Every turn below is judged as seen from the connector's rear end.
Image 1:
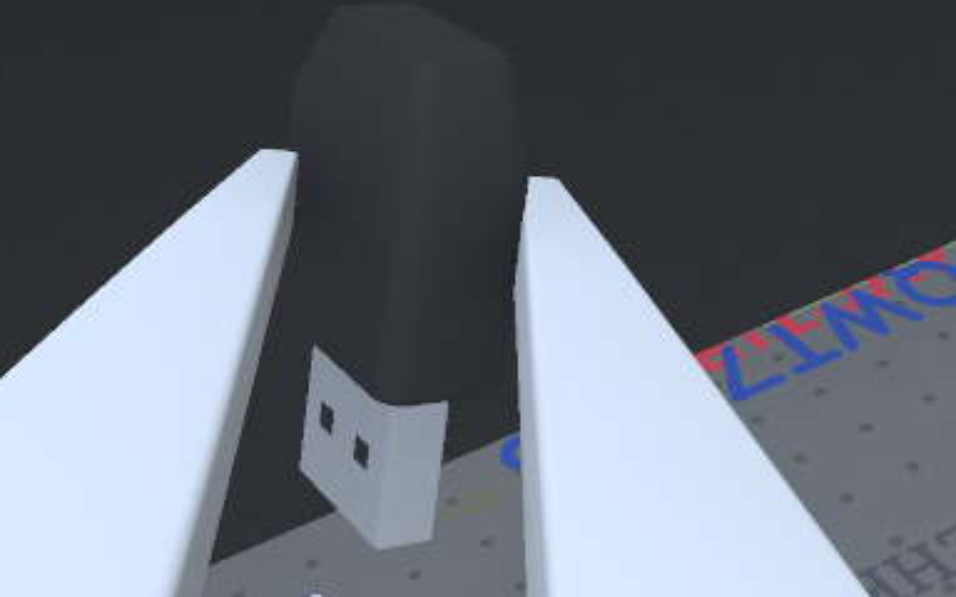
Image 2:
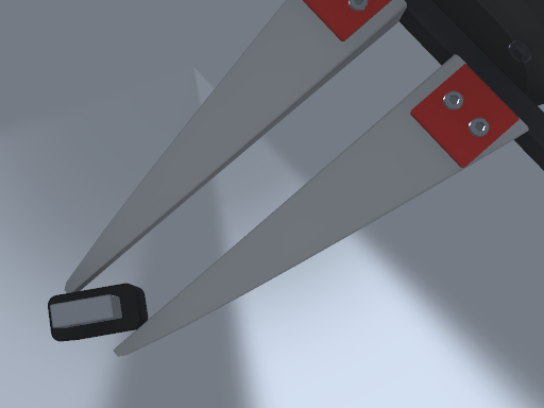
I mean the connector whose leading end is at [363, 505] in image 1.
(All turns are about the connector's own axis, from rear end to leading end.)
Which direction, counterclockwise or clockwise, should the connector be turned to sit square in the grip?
Clockwise
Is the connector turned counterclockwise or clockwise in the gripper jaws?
Counterclockwise
